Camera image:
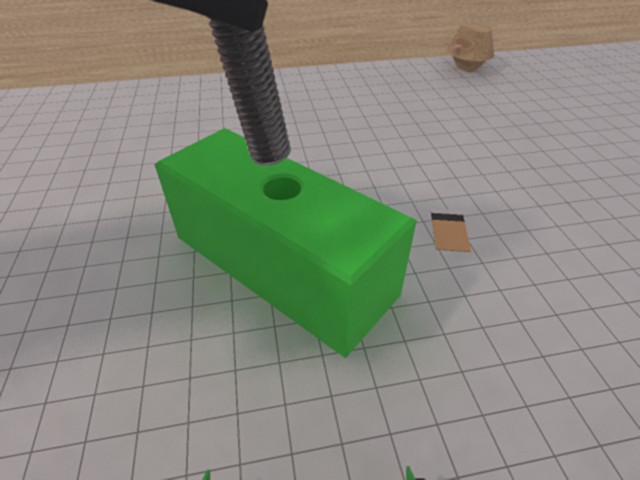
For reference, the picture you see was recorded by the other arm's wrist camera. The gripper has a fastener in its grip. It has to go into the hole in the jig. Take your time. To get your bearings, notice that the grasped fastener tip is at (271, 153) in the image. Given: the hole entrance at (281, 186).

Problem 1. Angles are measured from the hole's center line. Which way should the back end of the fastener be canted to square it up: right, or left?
It should be canted right.

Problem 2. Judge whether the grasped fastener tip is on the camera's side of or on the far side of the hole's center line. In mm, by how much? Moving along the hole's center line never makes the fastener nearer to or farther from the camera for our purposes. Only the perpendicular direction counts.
camera's side, 6.0 mm

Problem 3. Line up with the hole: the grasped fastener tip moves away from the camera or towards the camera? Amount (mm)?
away, 6.0 mm

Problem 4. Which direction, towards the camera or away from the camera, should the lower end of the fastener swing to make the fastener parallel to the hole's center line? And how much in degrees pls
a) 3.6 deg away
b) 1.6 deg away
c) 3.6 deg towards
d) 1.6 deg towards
c

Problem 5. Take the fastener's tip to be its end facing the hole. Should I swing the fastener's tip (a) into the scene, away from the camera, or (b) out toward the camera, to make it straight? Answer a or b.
b

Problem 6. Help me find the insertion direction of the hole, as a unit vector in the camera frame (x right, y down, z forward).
[0.00, 0.72, 0.69]

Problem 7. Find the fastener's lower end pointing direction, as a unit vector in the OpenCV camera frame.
[0.13, 0.66, 0.74]

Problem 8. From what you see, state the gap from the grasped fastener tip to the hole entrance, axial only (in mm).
20.0 mm

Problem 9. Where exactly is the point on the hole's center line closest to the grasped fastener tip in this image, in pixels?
(278, 144)

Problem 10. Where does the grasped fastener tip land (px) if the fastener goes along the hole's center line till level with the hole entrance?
(275, 195)

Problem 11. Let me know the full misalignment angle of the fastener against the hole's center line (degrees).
8.6 deg
